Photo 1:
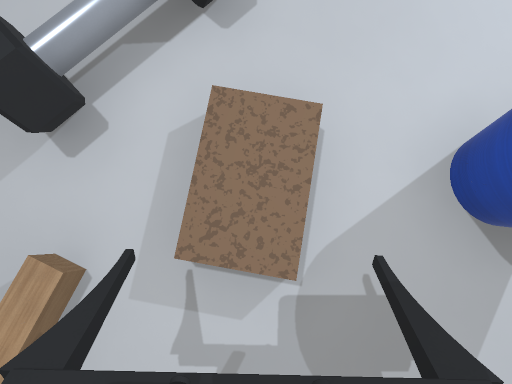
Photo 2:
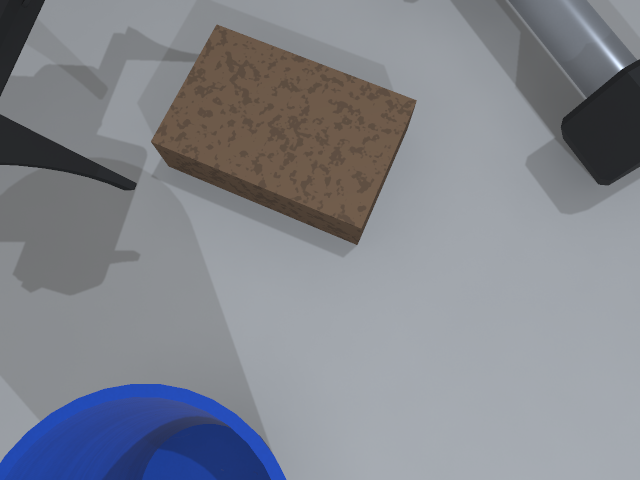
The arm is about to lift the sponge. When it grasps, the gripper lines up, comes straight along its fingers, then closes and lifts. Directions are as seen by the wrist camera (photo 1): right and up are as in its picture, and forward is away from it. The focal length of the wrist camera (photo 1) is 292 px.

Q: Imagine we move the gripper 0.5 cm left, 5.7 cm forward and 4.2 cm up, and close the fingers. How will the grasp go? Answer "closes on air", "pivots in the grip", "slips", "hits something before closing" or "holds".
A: holds
